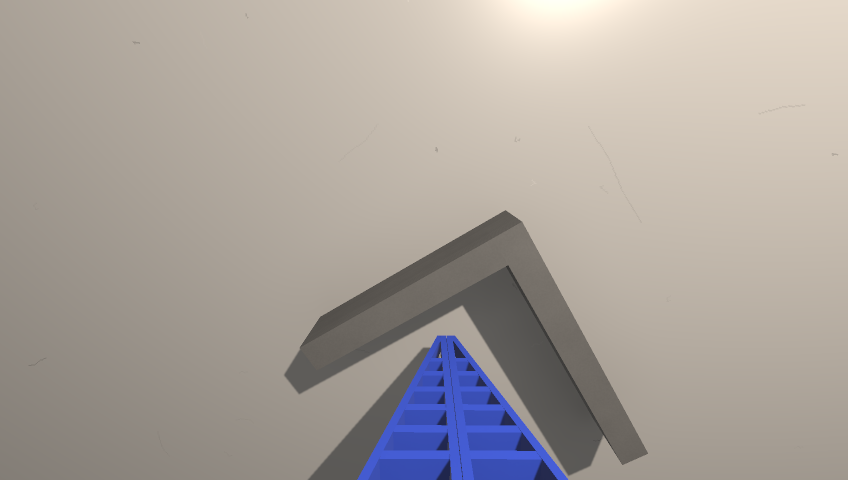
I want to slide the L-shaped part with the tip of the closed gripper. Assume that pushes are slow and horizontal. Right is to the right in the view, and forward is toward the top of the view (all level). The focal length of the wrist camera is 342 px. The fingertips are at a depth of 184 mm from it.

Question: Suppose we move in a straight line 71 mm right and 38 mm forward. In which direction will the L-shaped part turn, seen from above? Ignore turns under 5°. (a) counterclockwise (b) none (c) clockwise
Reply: b

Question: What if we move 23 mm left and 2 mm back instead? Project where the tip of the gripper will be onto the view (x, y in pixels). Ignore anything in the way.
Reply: [403, 343]

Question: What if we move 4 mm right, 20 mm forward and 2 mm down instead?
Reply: [453, 304]

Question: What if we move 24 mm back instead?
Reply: [445, 380]

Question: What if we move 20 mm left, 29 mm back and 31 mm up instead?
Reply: [405, 430]

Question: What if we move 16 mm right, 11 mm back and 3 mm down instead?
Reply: [474, 354]
